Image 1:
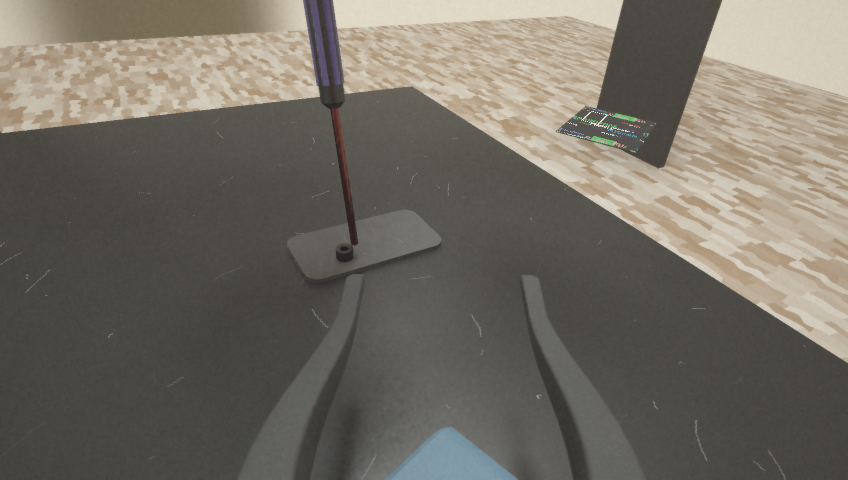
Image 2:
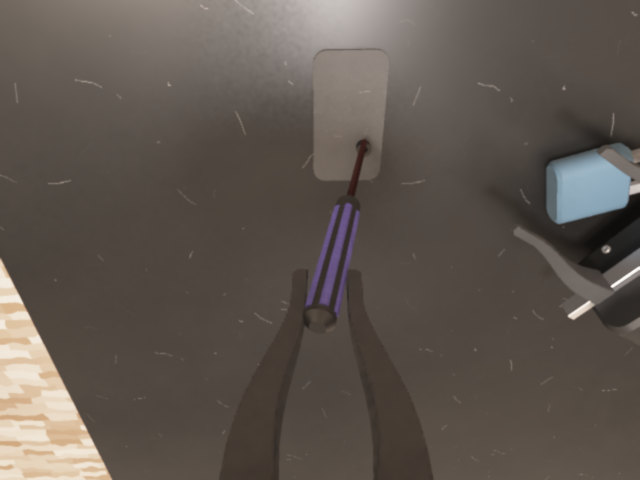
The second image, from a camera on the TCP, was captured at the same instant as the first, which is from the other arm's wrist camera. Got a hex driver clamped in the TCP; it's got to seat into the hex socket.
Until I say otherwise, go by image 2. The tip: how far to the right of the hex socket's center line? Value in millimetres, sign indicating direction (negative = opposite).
1.6

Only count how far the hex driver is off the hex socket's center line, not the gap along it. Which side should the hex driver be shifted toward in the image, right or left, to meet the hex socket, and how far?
Left, 1.6 mm

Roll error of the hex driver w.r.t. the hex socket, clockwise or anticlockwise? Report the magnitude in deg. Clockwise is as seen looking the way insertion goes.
Hard to tell from this view: probably between 5° clockwise and 32° anticlockwise. A closer look or another angle would help.

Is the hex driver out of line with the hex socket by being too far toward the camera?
Yes
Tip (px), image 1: (354, 244)
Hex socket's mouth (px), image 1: (344, 248)
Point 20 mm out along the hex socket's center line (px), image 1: (342, 213)
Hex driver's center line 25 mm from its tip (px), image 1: (347, 196)
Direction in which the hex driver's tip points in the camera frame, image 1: [0.08, 0.91, 0.40]
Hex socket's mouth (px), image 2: (364, 150)
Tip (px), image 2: (364, 141)
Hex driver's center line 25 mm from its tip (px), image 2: (359, 161)
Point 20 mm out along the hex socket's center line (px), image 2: (368, 165)
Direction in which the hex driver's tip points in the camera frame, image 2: [0.19, -0.59, 0.79]
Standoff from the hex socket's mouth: 0.5 mm
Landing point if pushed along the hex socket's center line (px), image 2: (364, 140)
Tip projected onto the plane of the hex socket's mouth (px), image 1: (354, 245)
